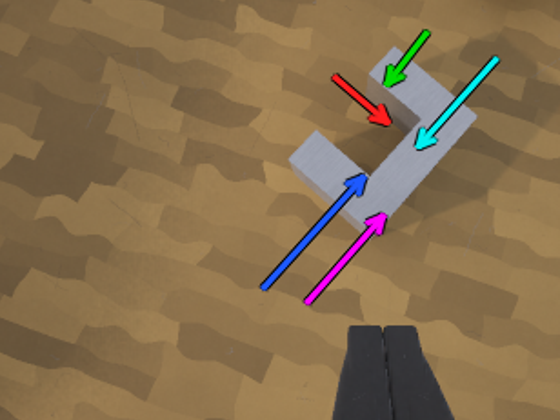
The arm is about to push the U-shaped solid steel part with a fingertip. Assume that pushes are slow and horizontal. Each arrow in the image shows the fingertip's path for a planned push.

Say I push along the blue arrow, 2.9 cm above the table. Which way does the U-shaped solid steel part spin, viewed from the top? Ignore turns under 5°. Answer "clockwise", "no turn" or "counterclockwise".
no turn
